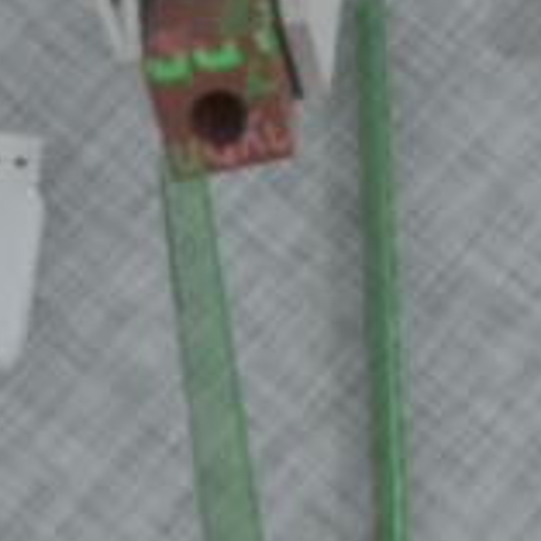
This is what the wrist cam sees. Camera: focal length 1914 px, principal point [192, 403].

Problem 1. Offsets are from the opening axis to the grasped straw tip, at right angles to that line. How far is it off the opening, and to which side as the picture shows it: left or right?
4.2 mm to the left
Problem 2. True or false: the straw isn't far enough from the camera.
False
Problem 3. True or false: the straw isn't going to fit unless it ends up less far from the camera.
True
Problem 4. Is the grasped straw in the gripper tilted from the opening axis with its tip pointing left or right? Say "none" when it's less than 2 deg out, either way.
left
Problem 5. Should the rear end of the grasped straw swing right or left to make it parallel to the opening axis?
left
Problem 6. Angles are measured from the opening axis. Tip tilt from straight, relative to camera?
11° toward the camera.
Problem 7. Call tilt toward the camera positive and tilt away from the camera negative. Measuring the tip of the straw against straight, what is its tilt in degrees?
+11°
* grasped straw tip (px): [181, 165]
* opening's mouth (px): [219, 118]
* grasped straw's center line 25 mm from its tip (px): [197, 286]
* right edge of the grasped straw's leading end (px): [204, 166]
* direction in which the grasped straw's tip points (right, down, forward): [-0.08, -0.66, 0.75]
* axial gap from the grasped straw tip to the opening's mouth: 11.7 mm
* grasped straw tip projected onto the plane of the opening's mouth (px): [185, 132]
